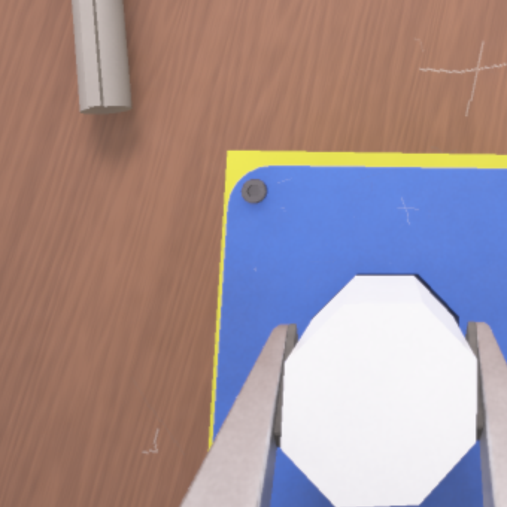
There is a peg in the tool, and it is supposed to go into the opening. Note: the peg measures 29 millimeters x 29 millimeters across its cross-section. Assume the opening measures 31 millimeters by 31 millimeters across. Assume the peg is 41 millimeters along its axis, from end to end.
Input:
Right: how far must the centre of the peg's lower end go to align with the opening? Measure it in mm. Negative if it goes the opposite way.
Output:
0.6
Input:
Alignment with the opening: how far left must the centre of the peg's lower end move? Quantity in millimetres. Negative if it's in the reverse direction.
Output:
-0.6
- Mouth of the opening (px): (385, 349)
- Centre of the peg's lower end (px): (383, 347)
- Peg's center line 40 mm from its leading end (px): (381, 401)
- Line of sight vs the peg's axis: 11°
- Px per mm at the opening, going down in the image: 5.0
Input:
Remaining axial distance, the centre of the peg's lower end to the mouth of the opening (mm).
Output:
Can't tell exactly when looking along the axis: roughly 0 to 10 mm. A look from the side would settle it.
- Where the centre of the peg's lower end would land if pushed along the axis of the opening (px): (383, 346)
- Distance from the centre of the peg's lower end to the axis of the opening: 0.9 mm
